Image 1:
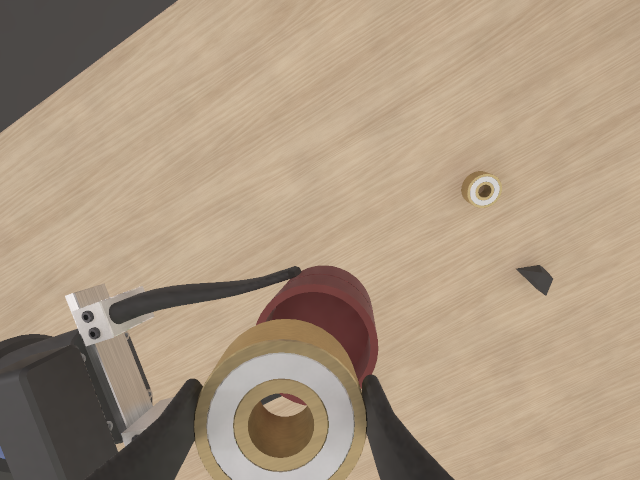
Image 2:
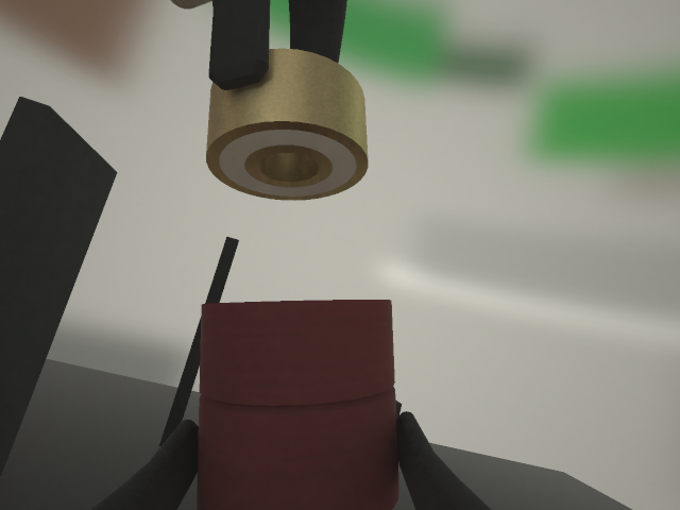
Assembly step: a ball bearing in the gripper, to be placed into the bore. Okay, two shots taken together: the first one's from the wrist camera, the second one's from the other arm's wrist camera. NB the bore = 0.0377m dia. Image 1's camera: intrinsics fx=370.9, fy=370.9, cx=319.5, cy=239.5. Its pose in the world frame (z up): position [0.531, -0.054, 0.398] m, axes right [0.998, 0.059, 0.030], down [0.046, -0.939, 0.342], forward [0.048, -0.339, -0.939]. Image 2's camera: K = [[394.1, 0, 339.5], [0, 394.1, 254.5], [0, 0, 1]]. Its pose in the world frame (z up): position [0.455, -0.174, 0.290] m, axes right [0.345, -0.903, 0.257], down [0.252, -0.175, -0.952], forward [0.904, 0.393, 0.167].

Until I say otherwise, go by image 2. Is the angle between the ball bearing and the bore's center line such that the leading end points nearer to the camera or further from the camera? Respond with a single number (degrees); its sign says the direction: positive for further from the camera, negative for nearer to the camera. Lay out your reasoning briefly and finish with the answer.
Leading end at (289,168)
10 mm back along its center line: (289,130)
If it were straight, that would be at (288,127)
The difference has a component of 2.6 px further from the camera
At about 1.88 px/mm, that's 2.6 / 1.88 = 1.4 mm
Its tail end leans asin(1.4 / 10) = 8° that way, so its leading end points nearer to the camera
Answer: -8
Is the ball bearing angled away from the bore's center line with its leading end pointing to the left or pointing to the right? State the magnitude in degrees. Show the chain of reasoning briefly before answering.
Leading end at (289,168)
10 mm back along its center line: (289,130)
If it were straight, that would be at (288,127)
The difference has a component of 0.4 px to the right
At about 4.22 px/mm, that's 0.4 / 4.22 = 0.1 mm
Its tail end leans asin(0.1 / 10) = 1° that way, so its leading end points to the left
Answer: 1 degree left
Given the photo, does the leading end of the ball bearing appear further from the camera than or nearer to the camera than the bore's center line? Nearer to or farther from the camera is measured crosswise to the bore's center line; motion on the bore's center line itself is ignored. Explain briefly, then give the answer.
Image 2: leading end at (289,168), bore at (298,302)
Image 1: leading end at (285,389), bore at (314,346)
Let g be the gap along the axis, d the offset away from image 2's camera, and s the offset to the right in image 2
s ≈ -2.0 mm
In image 2 it looks 31.2 mm out along the axis: 1.0 g - 0.02 d = 31.2
In image 1 it looks -4.2 mm across the axis (right is positive): 0.77 d + 0.63 s = -4.2
Solving: g = 31.1 mm, d = -3.8 mm
Answer: Nearer
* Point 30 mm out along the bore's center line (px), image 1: (302,389)
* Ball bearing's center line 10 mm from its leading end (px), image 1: (283,409)
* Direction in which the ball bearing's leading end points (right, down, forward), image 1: [-0.04, -0.04, 1.00]
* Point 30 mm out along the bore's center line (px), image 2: (297,178)
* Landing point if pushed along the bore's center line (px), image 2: (290,302)
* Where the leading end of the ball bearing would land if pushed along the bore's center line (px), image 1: (302,345)
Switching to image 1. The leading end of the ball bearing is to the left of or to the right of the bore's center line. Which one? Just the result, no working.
Left
